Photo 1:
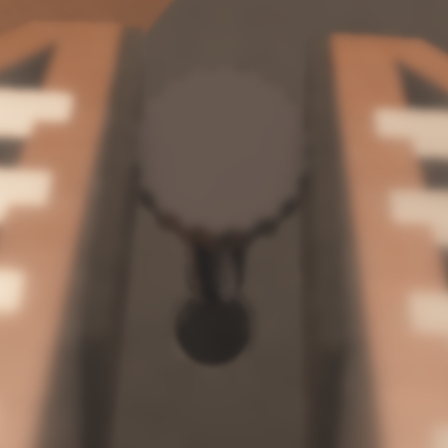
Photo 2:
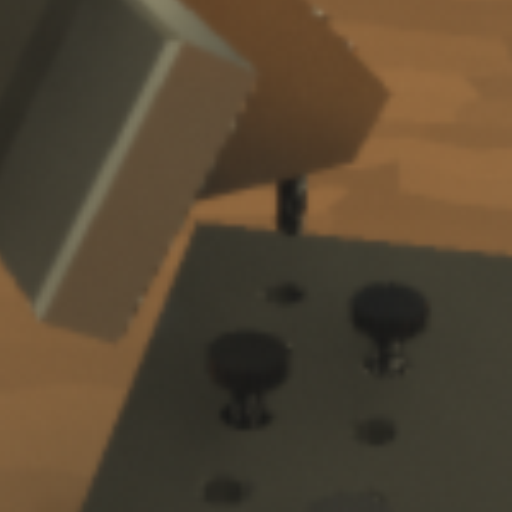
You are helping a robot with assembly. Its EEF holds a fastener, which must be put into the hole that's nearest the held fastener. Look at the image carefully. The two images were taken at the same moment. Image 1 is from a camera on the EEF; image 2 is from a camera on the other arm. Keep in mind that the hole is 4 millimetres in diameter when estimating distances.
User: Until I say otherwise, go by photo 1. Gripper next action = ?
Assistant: It's lined up and straight, so slide it straight in.
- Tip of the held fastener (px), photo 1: (214, 276)
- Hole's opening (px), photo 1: (212, 325)
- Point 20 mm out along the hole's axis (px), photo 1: (219, 193)
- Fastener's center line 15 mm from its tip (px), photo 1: (220, 164)
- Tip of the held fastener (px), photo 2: (290, 228)
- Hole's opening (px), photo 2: (282, 292)
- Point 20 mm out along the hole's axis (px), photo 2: (291, 103)
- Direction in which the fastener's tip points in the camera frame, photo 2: [-0.07, 0.82, 0.57]
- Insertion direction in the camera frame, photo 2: [-0.07, 0.82, 0.57]
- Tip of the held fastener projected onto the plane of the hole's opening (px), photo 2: (286, 291)
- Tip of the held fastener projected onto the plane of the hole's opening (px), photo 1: (212, 316)

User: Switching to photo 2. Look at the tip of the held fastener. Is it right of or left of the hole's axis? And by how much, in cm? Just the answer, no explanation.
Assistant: Right, 0.04 cm

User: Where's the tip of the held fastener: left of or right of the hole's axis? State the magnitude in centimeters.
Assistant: Right, 0.04 cm
